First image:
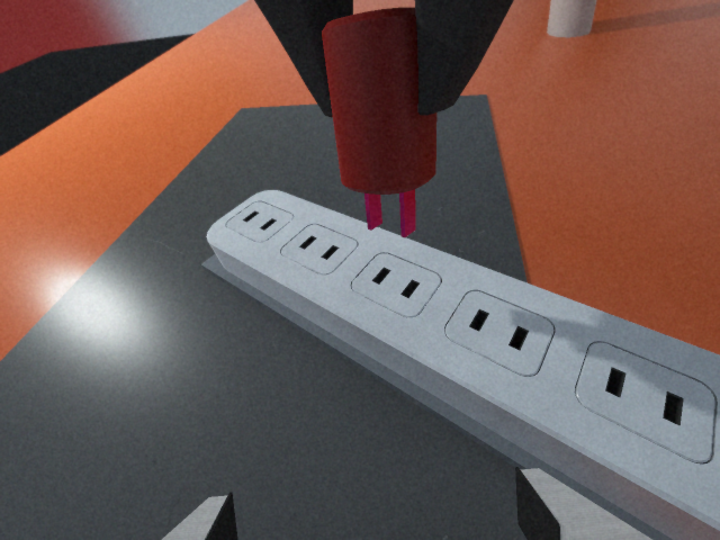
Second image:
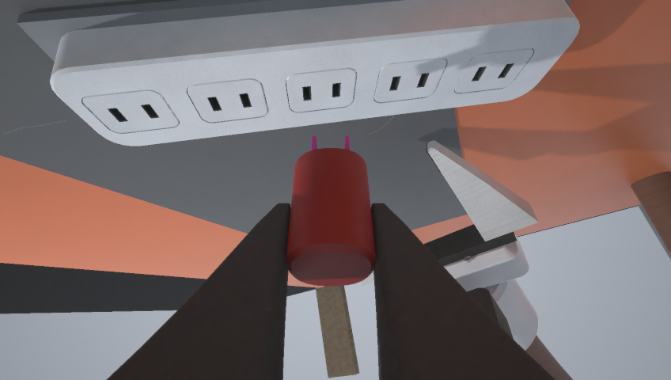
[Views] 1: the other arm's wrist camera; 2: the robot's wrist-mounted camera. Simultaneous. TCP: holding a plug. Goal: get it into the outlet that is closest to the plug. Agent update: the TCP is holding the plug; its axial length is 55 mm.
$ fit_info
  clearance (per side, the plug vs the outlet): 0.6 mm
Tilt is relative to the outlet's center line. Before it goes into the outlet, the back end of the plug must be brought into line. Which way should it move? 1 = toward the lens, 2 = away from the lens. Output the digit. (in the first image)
1
